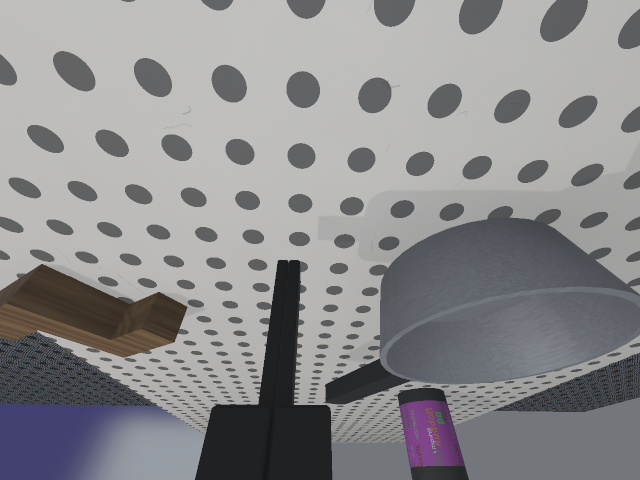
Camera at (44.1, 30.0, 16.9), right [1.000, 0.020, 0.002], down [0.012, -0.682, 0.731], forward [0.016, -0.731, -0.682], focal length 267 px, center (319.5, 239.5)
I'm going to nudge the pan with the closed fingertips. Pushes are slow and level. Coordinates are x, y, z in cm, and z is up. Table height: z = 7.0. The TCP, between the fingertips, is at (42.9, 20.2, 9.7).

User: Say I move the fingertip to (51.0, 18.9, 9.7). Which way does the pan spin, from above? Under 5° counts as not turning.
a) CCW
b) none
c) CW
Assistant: c

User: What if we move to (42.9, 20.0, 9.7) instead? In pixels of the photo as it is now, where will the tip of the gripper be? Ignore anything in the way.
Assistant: (290, 272)
